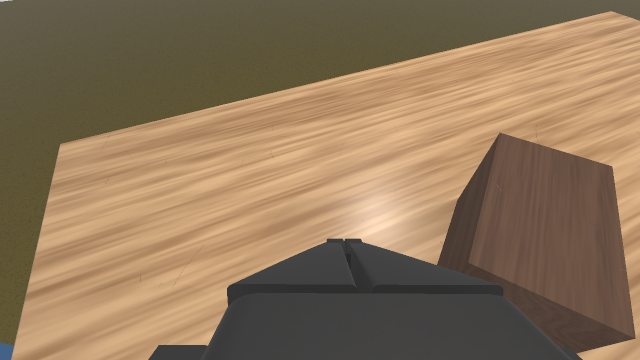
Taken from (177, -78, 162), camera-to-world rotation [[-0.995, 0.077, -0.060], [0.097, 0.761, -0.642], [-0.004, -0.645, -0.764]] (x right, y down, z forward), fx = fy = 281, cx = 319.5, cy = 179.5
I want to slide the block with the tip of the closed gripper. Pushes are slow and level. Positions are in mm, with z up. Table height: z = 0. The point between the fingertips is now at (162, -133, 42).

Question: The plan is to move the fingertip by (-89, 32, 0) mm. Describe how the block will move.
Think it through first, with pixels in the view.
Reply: The push goes from (343, 256) to (575, 311).
In the view, it goes mostly right.
The center of mass is at (512, 242). Projected to the push's height, it's at (524, 231).
The push's line passes below the center of mass.
Pushing right, below the center of mass, turns it counterclockwise.
Answer: It slides, and turns counterclockwise by about 45° (seen from above).
